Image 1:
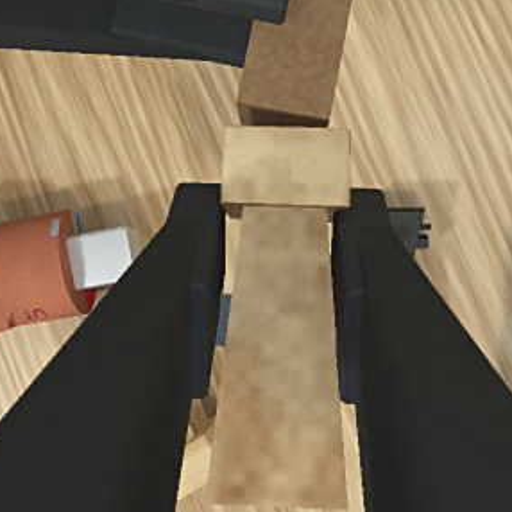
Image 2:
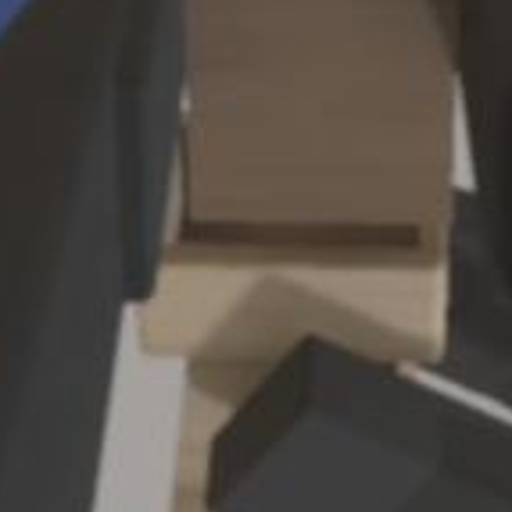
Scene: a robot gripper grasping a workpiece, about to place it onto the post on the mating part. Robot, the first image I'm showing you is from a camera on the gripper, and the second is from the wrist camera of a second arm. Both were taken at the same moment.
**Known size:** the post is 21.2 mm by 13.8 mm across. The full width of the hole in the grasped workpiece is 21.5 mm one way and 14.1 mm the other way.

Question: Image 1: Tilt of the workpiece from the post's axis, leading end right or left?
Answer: left

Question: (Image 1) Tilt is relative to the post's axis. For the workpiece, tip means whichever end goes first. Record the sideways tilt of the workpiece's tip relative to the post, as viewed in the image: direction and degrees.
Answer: Left, 9°

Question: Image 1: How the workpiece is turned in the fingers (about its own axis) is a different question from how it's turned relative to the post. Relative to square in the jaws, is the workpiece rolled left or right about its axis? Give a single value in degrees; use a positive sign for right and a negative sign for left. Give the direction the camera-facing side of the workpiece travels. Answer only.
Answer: 0

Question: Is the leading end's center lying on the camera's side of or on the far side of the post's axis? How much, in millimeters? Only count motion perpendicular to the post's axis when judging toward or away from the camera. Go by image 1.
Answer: 2.6 mm to the far side

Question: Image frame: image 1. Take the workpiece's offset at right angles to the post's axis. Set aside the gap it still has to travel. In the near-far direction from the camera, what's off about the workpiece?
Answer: It's too far from the camera.

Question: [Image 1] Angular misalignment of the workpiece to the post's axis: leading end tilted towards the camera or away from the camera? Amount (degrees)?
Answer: 0°
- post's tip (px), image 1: (282, 125)
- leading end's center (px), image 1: (286, 142)
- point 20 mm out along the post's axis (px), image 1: (257, 252)
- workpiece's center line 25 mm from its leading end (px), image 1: (282, 304)
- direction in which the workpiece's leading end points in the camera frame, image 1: [0.03, -0.97, 0.24]
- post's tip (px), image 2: (323, 171)
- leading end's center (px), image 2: (293, 183)
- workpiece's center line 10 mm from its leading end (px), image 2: (294, 265)
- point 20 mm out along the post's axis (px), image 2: (323, 361)
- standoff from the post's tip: 2.0 mm
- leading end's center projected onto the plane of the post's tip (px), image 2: (293, 163)
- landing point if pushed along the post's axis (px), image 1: (289, 130)

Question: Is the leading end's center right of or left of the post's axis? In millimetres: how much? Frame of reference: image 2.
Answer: 2.6 mm left

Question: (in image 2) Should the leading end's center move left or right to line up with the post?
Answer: right
